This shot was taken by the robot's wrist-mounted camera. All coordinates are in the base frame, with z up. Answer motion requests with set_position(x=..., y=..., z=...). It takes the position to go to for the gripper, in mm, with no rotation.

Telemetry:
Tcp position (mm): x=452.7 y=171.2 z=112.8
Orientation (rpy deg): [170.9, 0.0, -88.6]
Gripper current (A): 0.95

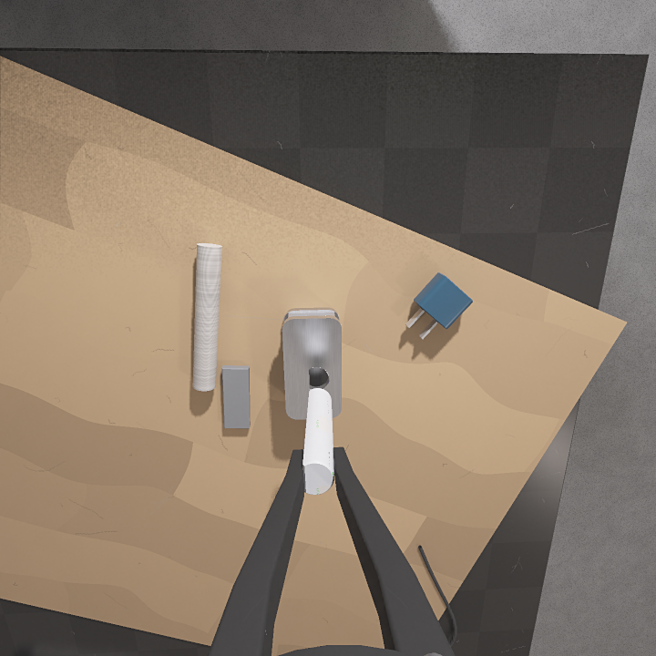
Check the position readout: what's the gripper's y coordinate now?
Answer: 171.2
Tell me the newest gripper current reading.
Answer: 0.95 A
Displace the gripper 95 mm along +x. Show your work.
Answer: Now at x=452.7 y=171.2 z=112.8
Move by x=95.0 y=0.0 z=0.0
x: 452.7 + 95.0 = 547.7
y: 171.2 + 0.0 = 171.2
z: 112.8 + 0.0 = 112.8
Final answer: set_position(x=547.7, y=171.2, z=112.8)
